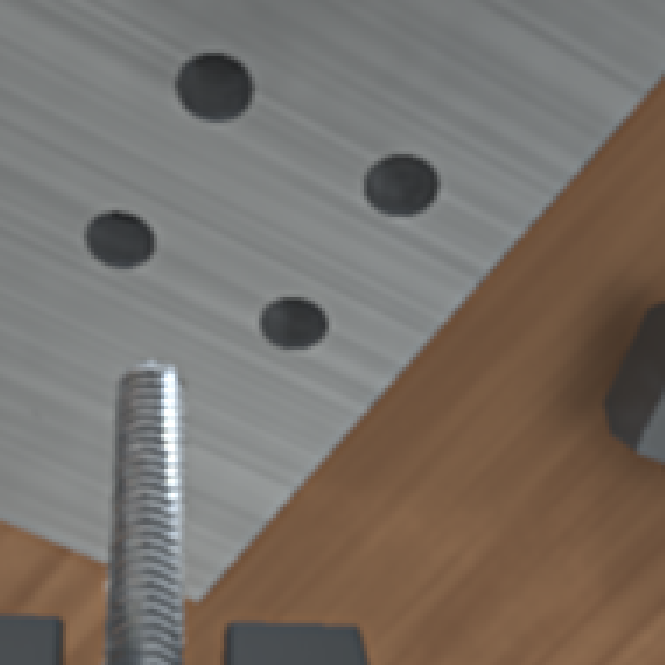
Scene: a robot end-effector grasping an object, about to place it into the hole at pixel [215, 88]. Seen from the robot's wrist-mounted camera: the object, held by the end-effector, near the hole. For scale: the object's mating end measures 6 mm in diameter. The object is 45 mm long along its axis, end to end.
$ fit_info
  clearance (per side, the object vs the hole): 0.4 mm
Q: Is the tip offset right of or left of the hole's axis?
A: Left
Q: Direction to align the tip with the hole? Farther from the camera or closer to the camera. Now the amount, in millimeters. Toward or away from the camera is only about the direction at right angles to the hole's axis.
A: 11 mm closer
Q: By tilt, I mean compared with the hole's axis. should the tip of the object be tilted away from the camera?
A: no
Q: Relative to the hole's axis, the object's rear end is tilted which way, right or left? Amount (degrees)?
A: 5 degrees right
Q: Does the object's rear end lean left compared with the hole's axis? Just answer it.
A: No
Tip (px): (151, 386)
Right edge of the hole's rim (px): (254, 95)
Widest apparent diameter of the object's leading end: 69 px
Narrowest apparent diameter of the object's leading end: 54 px
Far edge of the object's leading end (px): (147, 413)
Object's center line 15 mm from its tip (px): (148, 513)
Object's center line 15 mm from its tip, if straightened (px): (129, 522)
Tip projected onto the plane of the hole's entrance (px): (185, 189)
